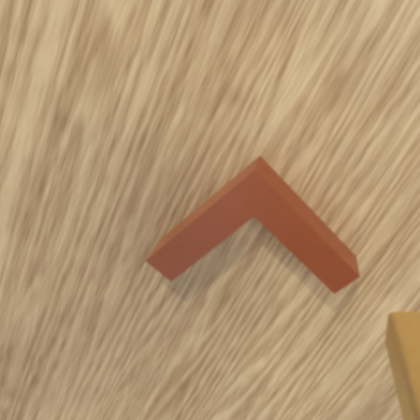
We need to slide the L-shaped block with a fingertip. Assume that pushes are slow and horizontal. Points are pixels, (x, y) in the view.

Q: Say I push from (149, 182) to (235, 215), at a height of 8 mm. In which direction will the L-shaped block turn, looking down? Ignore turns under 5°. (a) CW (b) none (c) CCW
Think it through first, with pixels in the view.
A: In the view, it goes mostly right.
The center of mass is at (257, 228).
The push's line passes through the center of mass.
Pushing right, through the center of mass, slides it with almost no turn.
Answer: b
